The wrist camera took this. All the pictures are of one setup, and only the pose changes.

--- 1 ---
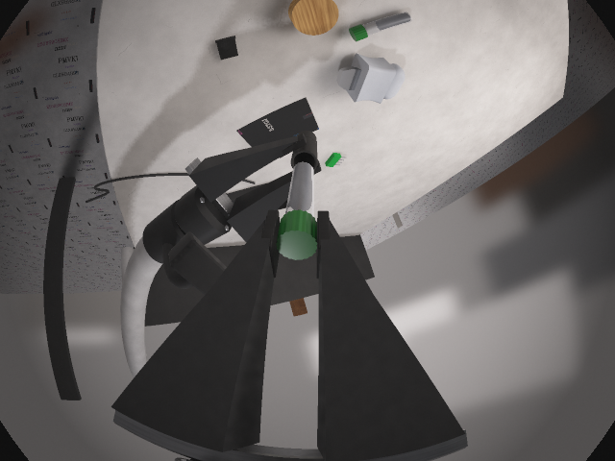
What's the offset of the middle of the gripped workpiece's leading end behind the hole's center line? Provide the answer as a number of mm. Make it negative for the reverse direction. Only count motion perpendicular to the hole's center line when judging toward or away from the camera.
0.0

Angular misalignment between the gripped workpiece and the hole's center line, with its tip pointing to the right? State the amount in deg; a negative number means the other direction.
0

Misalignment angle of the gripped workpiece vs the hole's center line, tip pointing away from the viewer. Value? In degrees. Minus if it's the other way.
0

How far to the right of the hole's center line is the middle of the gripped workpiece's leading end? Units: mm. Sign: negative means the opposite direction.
0.0

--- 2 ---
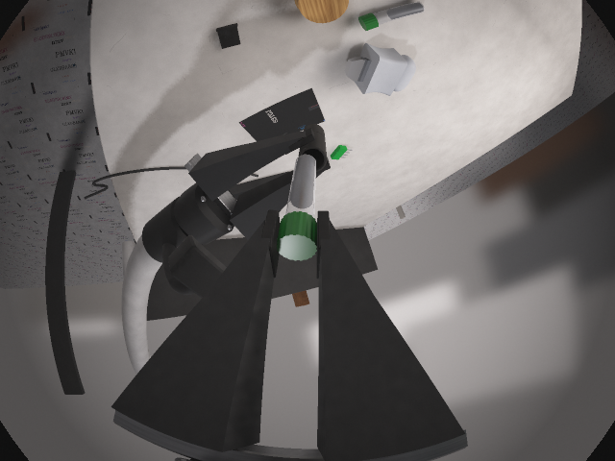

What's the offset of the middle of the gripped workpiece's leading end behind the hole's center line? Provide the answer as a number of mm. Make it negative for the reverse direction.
0.4

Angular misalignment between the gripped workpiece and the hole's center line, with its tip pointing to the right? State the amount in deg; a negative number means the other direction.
1

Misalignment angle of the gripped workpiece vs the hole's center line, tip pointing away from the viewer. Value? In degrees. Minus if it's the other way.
-3

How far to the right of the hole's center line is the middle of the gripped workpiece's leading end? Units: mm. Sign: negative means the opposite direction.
-4.4

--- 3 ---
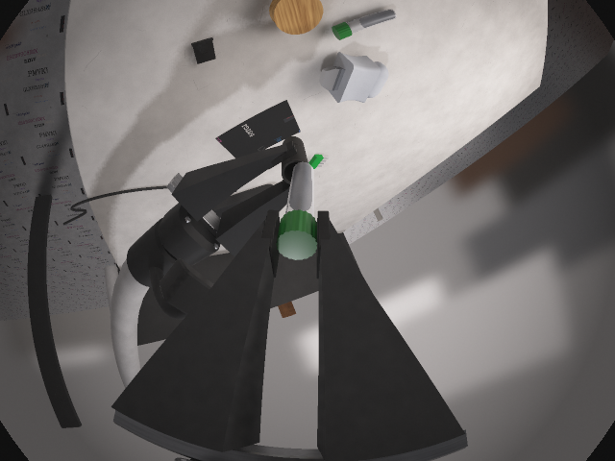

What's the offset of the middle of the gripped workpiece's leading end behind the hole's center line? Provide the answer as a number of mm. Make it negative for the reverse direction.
-1.5

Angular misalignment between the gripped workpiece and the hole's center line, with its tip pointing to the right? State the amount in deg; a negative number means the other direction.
7

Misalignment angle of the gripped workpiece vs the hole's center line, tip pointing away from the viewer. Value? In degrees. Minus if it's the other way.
1

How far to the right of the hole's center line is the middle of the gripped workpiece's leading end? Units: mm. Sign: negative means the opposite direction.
5.5

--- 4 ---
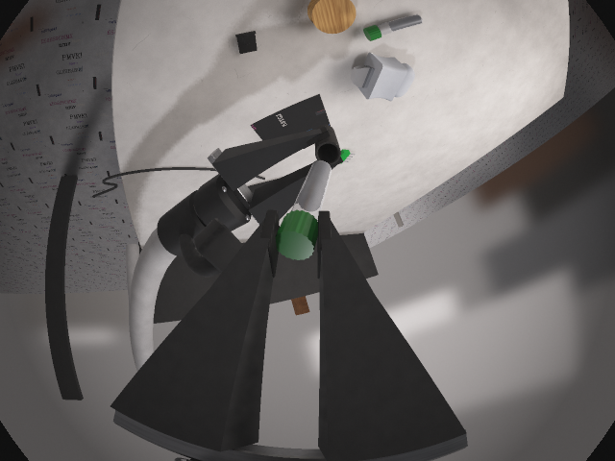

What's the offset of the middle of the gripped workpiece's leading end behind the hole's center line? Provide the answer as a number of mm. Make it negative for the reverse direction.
1.4

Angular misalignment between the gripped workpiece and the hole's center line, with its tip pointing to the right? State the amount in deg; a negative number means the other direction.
11

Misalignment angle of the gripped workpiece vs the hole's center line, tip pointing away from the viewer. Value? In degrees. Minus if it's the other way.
0

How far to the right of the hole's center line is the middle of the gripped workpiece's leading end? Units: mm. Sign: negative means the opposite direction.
-6.2

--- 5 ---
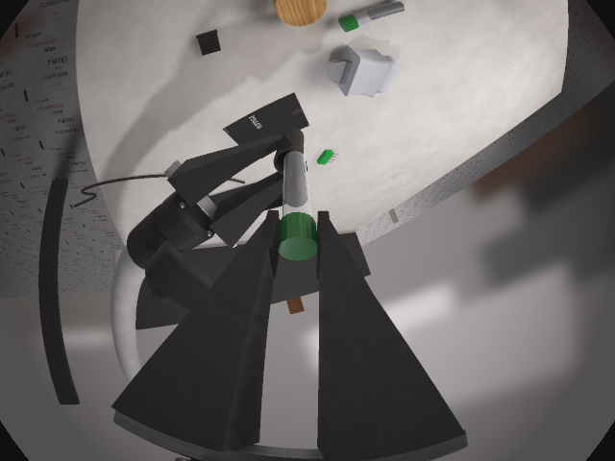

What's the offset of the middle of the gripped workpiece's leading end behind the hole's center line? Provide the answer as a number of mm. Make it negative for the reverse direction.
-3.8

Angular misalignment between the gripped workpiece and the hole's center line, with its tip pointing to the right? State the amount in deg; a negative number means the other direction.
-5

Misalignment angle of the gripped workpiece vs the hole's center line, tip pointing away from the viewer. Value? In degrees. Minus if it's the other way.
-7

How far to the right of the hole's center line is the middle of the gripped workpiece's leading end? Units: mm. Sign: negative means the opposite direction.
4.1

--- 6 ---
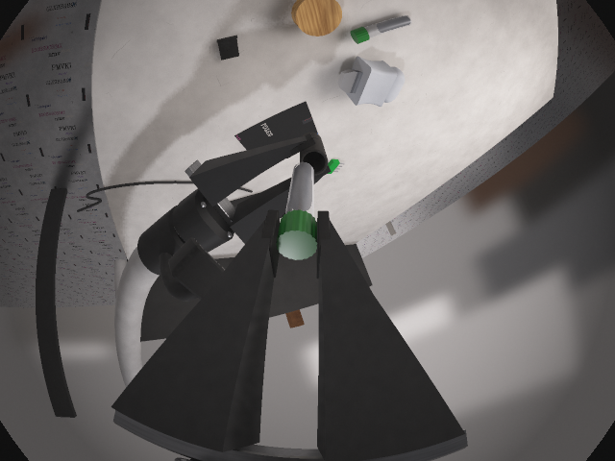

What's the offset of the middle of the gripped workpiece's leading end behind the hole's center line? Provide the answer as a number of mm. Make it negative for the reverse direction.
3.2

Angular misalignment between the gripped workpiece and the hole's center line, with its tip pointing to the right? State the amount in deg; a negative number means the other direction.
3

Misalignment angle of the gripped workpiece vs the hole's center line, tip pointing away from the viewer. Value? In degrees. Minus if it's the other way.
-3

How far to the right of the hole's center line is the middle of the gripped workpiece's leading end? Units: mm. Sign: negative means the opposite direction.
-7.8

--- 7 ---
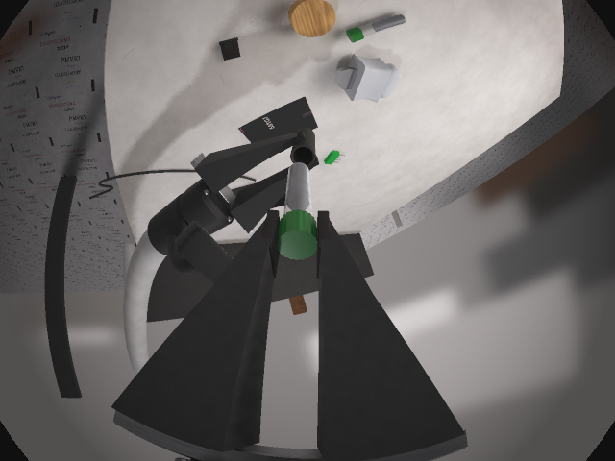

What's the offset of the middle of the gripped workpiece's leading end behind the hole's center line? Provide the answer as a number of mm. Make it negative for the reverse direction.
0.2

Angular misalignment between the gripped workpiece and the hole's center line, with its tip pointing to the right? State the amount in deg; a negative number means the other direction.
-3

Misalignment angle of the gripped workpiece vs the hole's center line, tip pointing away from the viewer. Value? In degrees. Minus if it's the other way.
1

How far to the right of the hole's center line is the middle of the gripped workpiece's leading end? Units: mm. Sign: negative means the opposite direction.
-1.8

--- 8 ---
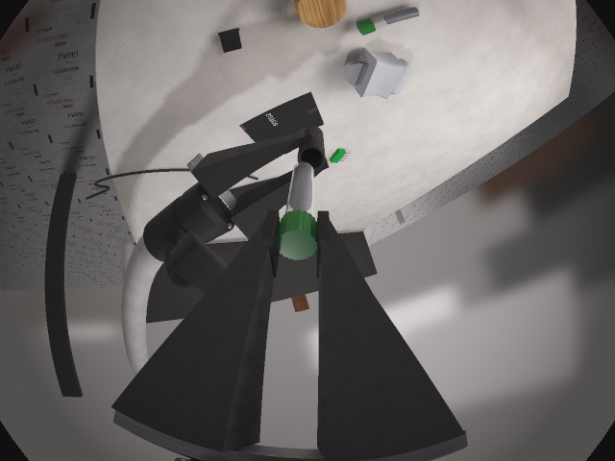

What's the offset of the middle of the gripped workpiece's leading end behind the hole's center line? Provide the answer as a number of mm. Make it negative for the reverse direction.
5.3

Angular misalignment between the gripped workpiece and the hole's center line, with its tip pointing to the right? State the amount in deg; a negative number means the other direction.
0

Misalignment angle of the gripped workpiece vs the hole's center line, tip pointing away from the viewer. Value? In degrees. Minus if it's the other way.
1

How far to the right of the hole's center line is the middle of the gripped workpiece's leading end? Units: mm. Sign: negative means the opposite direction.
-4.9
